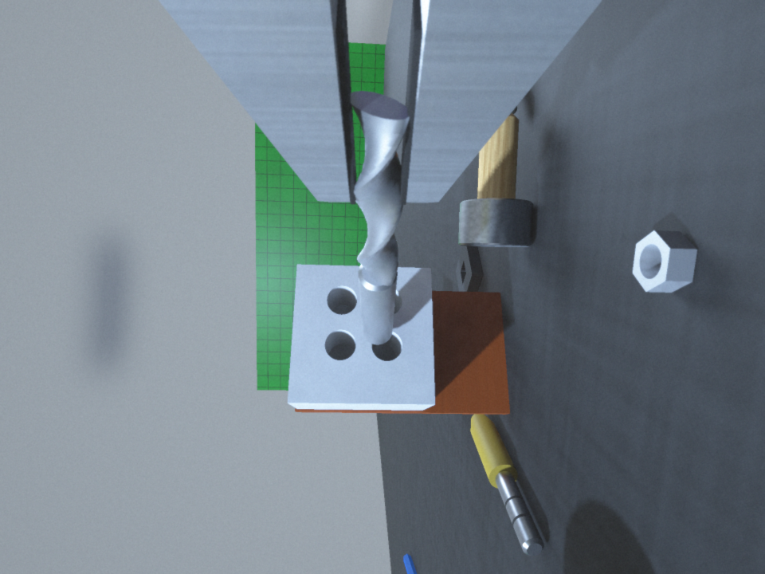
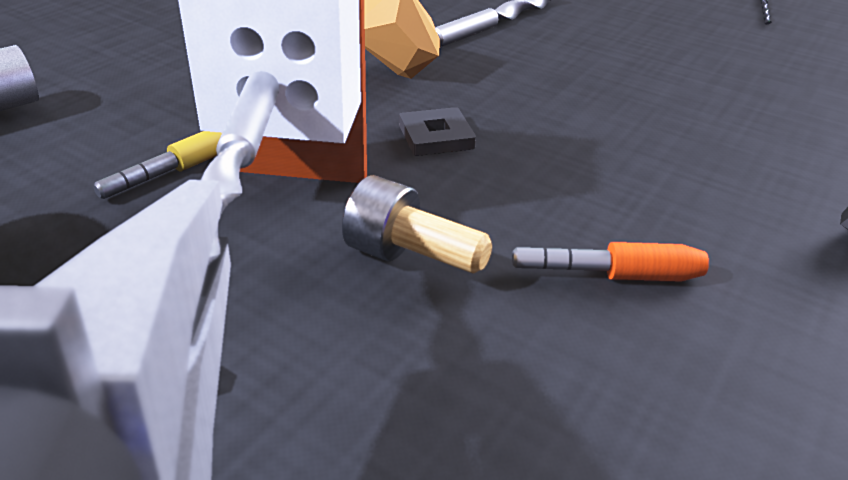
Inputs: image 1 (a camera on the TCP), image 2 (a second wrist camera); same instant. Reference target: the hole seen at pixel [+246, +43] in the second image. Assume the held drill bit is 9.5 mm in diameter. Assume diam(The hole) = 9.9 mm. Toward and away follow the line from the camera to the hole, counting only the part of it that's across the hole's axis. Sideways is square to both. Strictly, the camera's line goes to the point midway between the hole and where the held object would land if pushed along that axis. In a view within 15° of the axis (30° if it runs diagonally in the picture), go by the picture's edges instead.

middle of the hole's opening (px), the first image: (340, 344)
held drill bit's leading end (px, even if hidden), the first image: (377, 331)
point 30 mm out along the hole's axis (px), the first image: (337, 321)
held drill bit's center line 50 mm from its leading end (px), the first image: (377, 253)
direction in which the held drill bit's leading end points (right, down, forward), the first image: [-0.01, 0.43, 0.90]
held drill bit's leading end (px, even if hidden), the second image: (263, 85)
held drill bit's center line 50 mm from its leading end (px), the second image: (227, 171)
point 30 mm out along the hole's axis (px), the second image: (211, 91)
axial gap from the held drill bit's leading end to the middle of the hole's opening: 0.18 cm
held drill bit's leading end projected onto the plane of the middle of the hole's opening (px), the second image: (265, 82)
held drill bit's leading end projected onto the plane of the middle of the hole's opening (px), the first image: (377, 332)
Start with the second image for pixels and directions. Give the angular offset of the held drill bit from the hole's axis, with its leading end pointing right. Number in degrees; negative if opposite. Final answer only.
-4
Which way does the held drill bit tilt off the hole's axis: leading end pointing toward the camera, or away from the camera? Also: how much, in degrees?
away, 6°
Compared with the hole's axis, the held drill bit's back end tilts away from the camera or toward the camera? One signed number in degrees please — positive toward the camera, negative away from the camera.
6
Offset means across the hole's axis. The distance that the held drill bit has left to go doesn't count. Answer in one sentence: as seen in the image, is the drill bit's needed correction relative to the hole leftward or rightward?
Its needed correction is leftward.
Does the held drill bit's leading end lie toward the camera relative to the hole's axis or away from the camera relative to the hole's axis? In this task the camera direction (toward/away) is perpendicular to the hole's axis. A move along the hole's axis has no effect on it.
away
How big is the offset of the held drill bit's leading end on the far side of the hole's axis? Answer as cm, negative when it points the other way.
0.70
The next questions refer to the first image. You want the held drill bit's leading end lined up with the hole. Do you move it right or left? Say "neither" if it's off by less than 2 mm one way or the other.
left
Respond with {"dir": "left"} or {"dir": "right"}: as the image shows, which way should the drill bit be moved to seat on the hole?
{"dir": "left"}
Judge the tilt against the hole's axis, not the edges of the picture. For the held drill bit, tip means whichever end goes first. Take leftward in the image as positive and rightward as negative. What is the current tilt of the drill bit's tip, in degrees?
-3°
